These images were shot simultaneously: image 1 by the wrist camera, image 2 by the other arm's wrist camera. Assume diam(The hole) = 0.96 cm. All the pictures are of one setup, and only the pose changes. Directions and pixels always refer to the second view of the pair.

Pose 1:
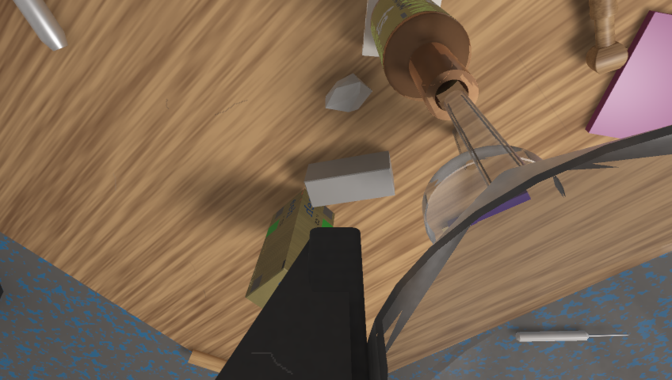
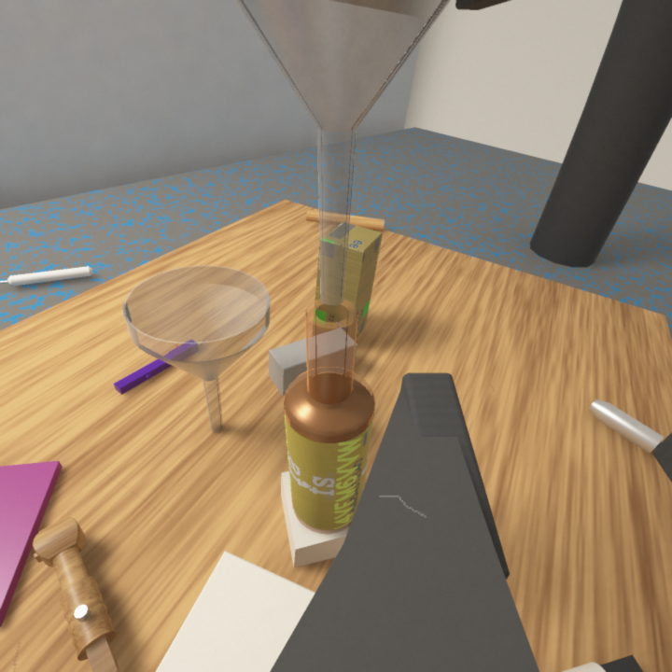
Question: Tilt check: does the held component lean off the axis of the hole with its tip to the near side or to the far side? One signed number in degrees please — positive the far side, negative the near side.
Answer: 0

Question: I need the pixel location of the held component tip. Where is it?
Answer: [332, 298]

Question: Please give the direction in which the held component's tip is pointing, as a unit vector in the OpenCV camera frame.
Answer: [-0.03, 0.77, 0.64]

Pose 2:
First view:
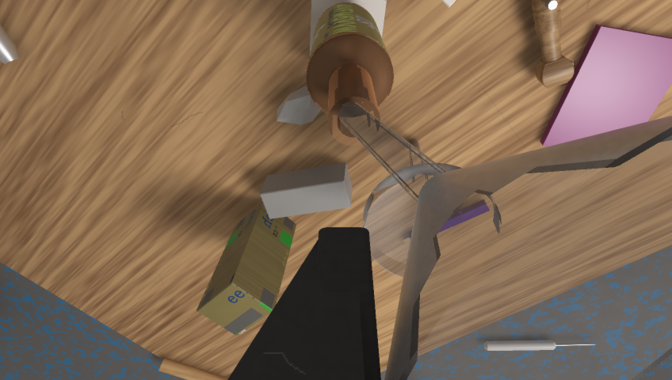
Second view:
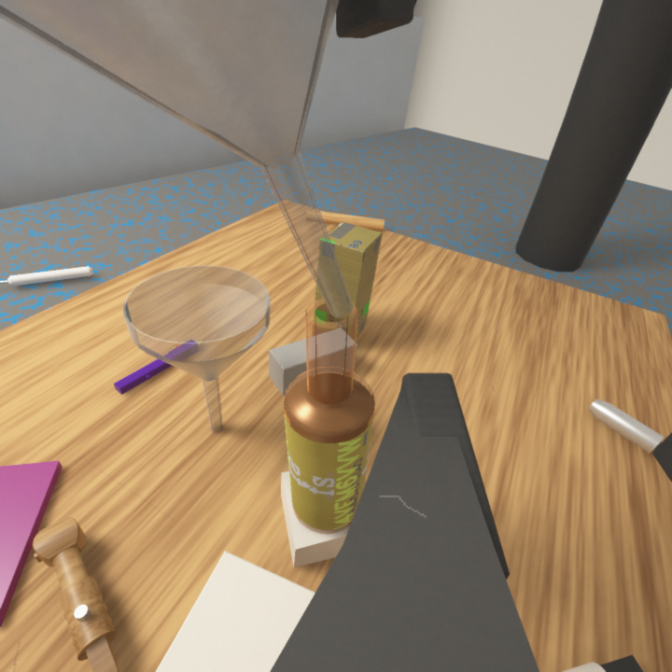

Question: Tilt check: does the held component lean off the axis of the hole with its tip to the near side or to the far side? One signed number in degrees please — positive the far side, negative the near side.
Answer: 9

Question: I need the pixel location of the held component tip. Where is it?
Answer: [341, 309]

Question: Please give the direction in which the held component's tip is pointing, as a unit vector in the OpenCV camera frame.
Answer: [0.29, 0.64, 0.71]

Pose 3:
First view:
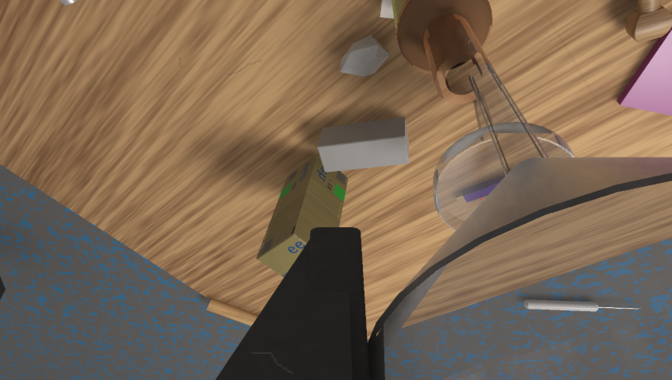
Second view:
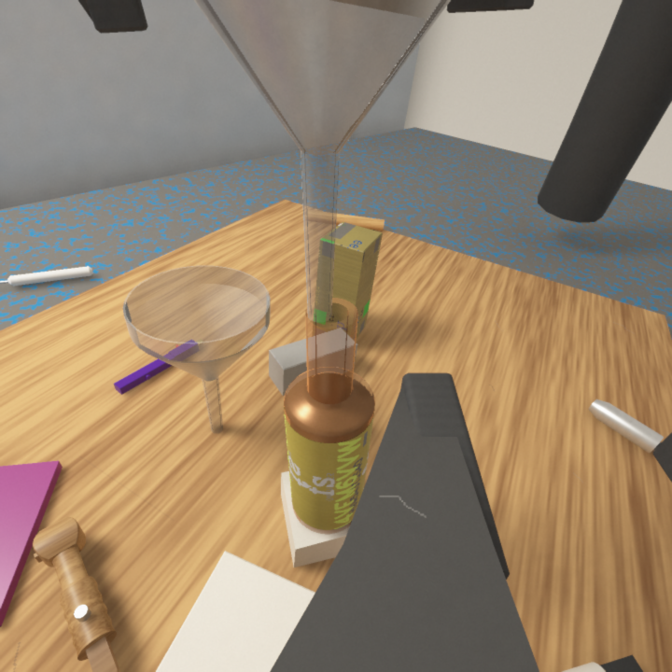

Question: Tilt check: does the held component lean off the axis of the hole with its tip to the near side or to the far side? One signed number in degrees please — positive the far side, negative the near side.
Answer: 0

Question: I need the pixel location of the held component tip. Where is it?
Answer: [319, 315]

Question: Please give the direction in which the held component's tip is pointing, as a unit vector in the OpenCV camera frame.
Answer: [-0.03, 0.77, 0.64]
